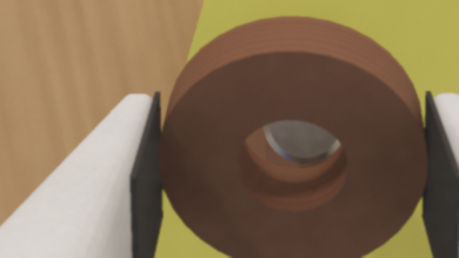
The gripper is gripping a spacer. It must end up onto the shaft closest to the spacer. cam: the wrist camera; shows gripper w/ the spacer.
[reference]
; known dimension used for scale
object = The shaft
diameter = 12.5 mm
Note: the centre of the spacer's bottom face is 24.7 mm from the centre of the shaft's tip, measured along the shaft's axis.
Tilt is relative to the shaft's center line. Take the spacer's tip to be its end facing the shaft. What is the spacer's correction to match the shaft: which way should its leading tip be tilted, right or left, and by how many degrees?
Left, 3 degrees

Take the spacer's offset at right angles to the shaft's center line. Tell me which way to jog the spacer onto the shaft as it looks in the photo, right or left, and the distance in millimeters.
Right, 2 millimeters

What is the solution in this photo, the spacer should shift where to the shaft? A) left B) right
B

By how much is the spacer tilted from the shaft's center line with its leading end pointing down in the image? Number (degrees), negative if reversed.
-33

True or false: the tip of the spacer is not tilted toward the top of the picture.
False
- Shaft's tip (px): (305, 120)
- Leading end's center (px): (294, 125)
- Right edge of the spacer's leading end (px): (422, 129)
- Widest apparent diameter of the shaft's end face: 74 px
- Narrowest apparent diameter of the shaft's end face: 73 px
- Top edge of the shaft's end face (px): (305, 83)
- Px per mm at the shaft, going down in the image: 7.0
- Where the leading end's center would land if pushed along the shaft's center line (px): (292, 118)
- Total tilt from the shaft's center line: 33 deg
